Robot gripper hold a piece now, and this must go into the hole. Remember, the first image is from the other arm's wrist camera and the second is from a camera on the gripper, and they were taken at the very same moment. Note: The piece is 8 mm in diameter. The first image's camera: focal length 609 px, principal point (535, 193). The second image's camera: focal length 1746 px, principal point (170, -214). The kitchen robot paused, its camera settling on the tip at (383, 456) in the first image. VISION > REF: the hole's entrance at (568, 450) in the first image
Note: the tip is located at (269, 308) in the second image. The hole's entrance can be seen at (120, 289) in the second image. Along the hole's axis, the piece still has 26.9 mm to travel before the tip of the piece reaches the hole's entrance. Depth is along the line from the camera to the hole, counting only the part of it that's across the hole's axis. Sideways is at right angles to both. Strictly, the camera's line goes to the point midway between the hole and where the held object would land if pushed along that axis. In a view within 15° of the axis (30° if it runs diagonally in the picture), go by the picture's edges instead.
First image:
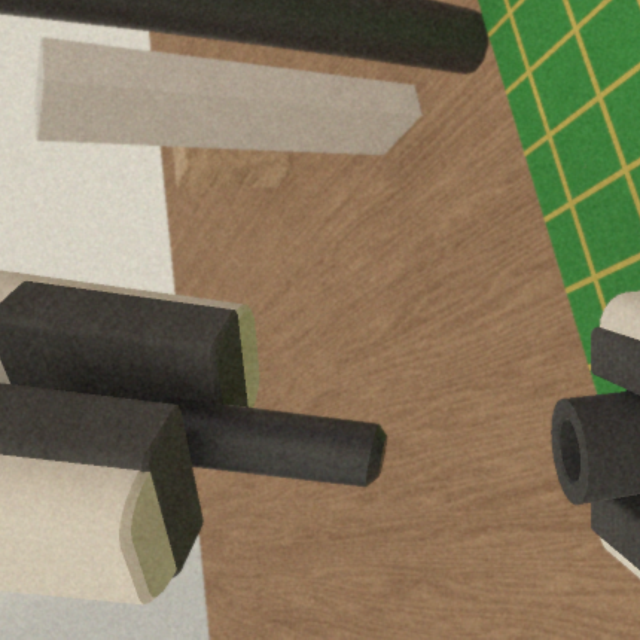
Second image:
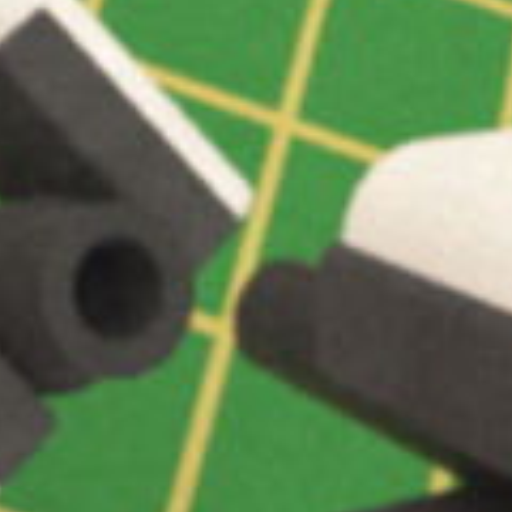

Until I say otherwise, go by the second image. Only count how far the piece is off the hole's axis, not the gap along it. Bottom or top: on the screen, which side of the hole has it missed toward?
bottom
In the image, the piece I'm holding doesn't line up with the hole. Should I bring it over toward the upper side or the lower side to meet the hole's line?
upper
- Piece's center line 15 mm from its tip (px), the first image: (270, 442)
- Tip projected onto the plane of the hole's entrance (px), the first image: (566, 431)
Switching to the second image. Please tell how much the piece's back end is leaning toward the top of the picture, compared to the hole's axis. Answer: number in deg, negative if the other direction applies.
-16.5
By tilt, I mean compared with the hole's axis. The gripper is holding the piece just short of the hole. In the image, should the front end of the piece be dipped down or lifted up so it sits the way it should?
down
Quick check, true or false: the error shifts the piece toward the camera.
True
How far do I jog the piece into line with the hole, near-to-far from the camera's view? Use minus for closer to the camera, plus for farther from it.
+2 mm
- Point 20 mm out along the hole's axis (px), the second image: (238, 280)
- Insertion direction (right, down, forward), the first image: [0.95, 0.00, 0.33]
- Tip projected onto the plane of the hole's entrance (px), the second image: (103, 317)
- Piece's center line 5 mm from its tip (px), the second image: (308, 328)
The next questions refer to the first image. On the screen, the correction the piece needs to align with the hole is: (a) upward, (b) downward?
(b) downward
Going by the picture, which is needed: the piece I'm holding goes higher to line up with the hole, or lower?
lower
